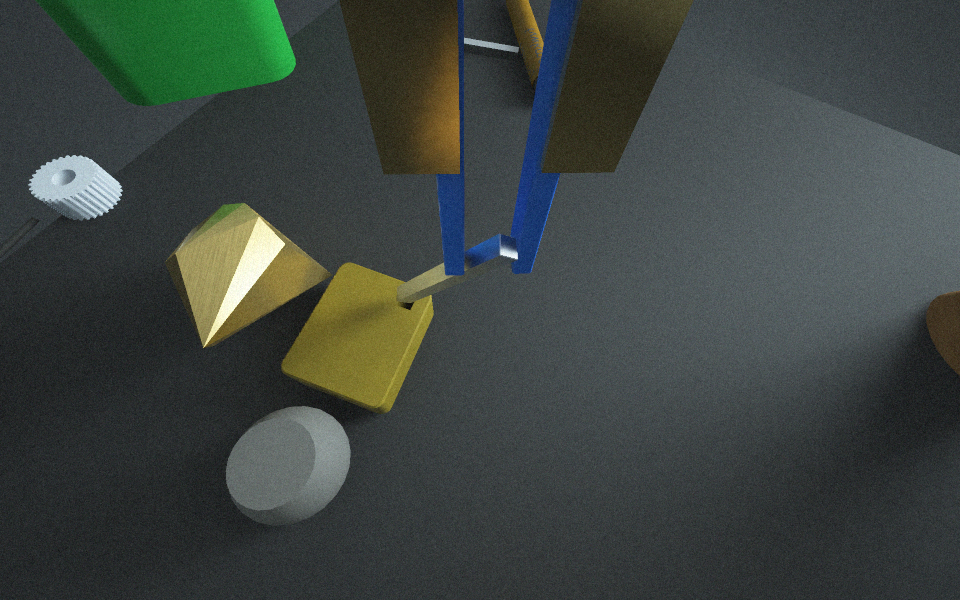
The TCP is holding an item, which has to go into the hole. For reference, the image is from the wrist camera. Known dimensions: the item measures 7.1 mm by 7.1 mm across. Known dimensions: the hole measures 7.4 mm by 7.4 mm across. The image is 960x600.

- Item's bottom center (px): (403, 295)
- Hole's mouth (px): (406, 301)
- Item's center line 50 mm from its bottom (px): (456, 270)
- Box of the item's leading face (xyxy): [396, 286, 410, 303]
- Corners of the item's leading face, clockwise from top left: (397, 286), (410, 289), (410, 303), (396, 301)
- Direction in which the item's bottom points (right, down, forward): [-0.57, 0.17, 0.80]
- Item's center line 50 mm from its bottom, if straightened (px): (387, 237)
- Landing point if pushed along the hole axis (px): (405, 301)
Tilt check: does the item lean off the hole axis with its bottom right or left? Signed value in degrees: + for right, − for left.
-25
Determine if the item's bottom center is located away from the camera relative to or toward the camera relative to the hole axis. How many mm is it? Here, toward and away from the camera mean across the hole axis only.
0 mm
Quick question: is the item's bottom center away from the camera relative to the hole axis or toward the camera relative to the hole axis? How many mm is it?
0 mm
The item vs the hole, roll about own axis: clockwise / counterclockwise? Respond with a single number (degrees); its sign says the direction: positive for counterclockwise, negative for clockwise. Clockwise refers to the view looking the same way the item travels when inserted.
23
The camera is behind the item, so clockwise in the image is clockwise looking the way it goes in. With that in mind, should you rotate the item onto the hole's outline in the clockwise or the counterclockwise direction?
Rotate it in the clockwise direction.
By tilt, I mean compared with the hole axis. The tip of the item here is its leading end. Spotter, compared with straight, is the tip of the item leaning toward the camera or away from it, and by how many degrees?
Away from the camera, 21°
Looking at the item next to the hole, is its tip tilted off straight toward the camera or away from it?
Its tip is tilted off away from the camera.
